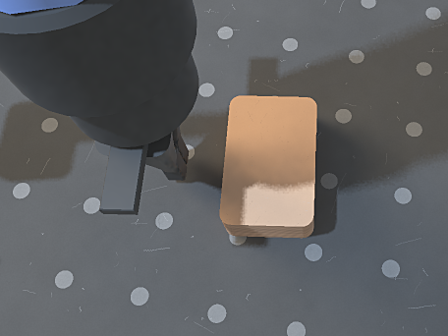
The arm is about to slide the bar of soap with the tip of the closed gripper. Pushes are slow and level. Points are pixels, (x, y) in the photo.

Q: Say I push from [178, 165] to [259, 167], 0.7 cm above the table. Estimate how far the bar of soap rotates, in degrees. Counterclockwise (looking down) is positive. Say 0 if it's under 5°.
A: 0
